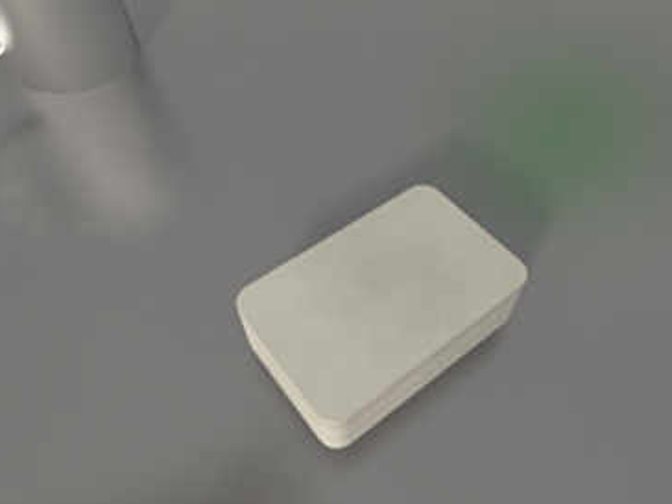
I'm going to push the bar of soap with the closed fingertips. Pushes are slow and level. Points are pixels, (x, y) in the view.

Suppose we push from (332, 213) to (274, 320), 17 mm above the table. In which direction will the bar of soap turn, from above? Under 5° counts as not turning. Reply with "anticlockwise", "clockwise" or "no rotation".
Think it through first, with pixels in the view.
In the view, it goes mostly down.
The center of mass is at (383, 305). Projected to the push's height, it's at (383, 298).
The push's line passes left of the center of mass.
Pushing down, left of the center of mass, turns it counterclockwise.
Answer: anticlockwise
